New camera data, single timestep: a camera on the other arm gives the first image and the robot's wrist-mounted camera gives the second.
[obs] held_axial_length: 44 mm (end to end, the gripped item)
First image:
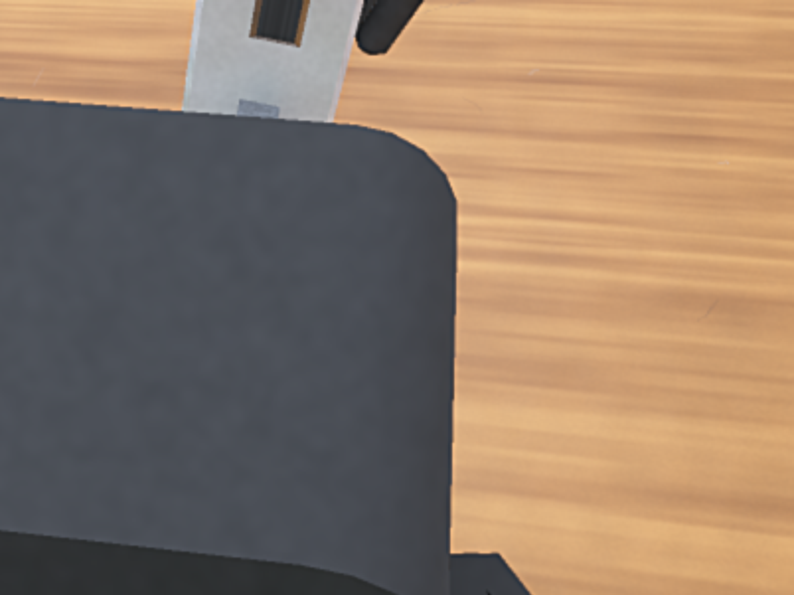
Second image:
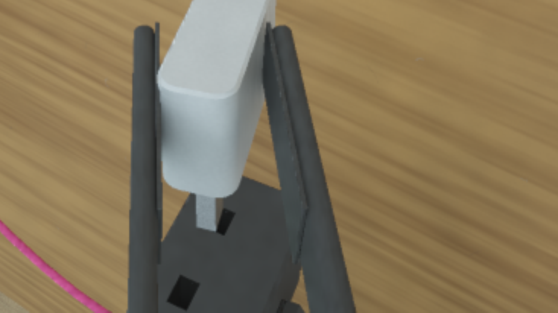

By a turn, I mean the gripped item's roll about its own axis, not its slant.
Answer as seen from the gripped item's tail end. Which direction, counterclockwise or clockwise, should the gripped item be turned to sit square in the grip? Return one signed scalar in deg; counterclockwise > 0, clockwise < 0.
19
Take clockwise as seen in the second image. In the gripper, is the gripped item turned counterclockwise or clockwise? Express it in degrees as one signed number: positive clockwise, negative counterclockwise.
19
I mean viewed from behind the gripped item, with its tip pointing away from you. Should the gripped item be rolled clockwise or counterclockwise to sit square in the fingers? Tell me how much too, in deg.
19 degrees counterclockwise
